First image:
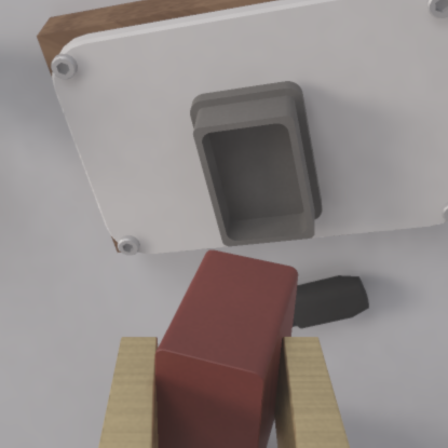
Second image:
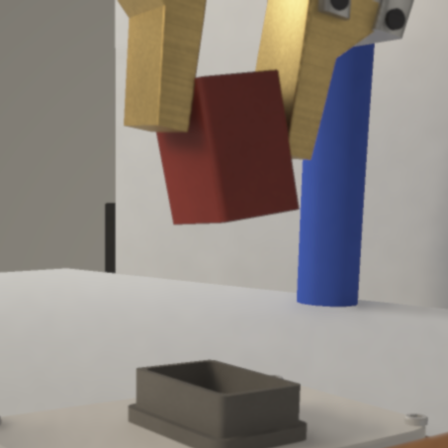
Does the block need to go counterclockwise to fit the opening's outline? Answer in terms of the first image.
Yes

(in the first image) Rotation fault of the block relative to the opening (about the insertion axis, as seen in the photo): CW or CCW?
CW

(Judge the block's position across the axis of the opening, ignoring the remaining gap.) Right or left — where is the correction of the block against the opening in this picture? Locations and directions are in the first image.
Left

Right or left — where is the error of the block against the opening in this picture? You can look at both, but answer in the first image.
Right

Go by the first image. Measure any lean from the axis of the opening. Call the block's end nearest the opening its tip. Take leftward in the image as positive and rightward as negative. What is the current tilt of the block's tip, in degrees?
-11°

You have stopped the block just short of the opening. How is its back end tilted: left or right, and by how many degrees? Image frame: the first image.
Left, 11°

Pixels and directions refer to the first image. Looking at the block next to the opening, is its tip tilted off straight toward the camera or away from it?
Its tip is tilted off away from the camera.

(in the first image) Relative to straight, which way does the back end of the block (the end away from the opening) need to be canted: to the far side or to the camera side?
Far side

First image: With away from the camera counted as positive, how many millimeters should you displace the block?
-6.3 mm
